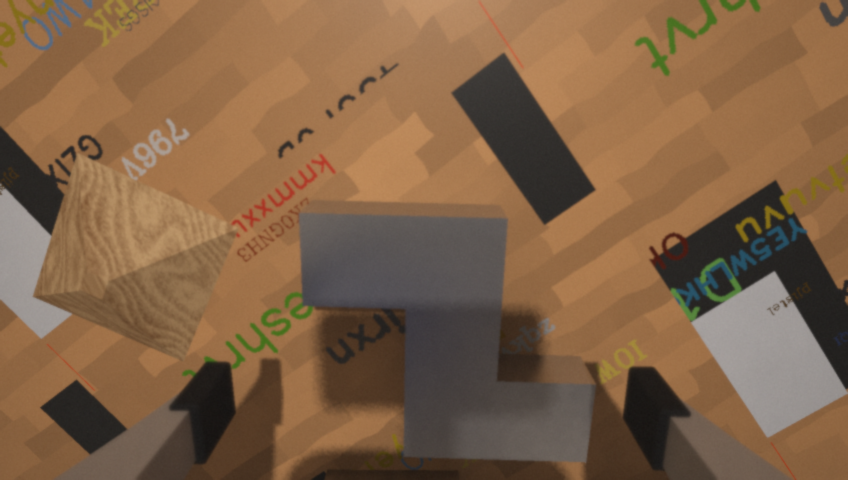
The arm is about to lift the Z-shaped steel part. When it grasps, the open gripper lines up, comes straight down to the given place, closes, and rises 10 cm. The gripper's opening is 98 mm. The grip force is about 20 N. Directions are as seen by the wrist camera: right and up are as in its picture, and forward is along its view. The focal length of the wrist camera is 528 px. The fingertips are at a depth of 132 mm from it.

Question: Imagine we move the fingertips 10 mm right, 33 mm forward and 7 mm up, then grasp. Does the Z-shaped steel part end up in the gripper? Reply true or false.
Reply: true

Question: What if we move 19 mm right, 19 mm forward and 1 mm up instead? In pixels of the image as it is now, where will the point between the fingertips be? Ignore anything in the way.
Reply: [493, 366]

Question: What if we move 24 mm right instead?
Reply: [522, 390]
